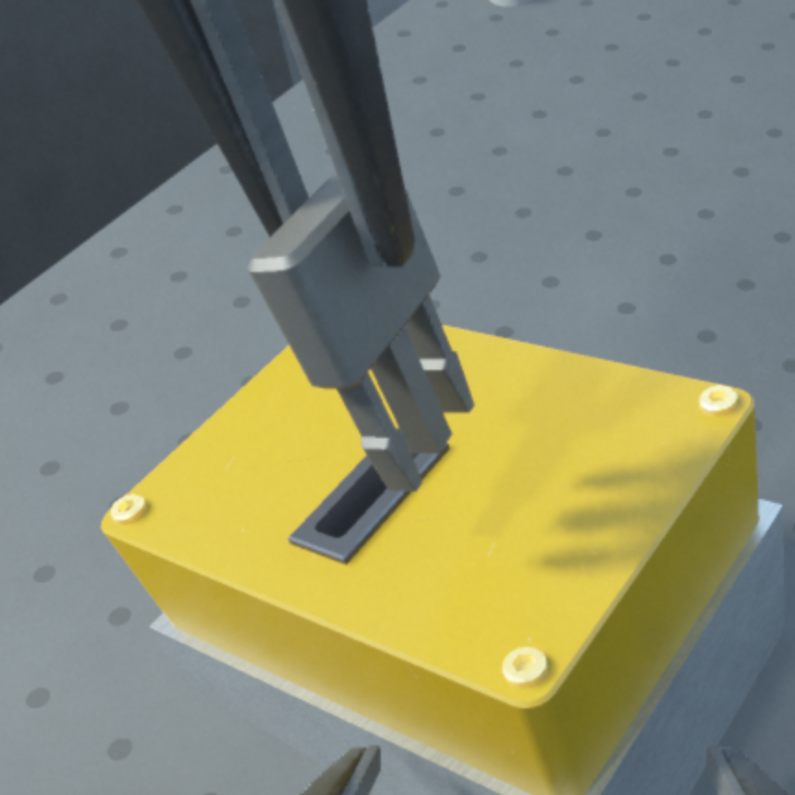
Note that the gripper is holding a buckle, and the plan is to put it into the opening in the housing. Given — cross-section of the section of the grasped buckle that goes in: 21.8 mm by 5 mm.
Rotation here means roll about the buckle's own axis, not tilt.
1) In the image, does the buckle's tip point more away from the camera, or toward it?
Away
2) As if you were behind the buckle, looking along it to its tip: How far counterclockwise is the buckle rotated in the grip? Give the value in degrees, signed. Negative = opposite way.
0
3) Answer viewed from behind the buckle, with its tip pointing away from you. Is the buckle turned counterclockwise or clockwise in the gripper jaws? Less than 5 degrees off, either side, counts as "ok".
ok
